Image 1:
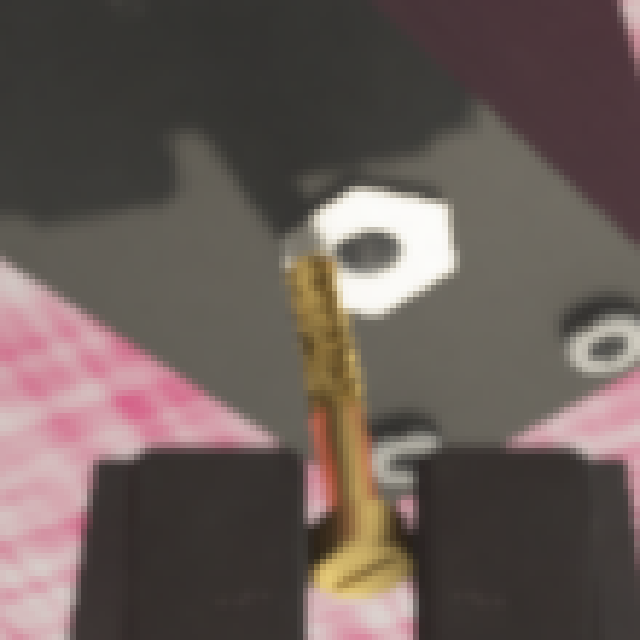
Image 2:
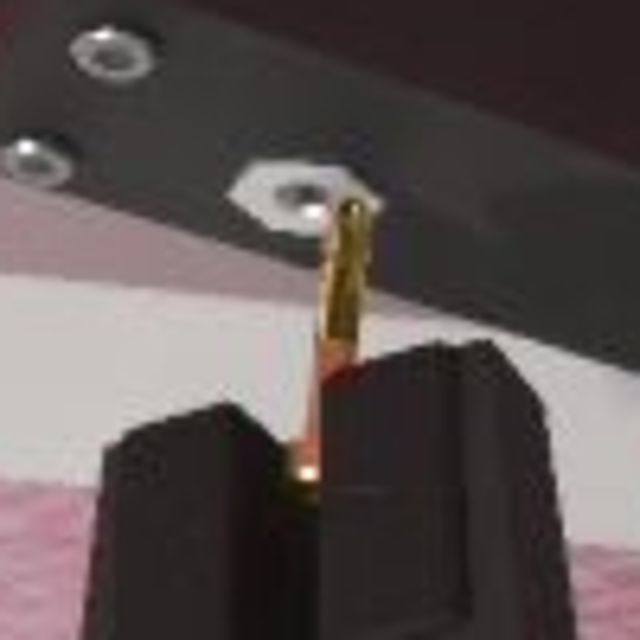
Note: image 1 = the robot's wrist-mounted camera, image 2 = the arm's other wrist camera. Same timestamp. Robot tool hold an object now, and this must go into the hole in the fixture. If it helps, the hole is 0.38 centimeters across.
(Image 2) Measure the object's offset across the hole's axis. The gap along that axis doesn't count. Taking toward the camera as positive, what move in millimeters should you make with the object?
-1.3 mm
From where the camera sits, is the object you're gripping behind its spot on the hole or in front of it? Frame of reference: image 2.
In front
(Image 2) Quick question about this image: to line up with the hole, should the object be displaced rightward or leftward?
It should be displaced leftward.
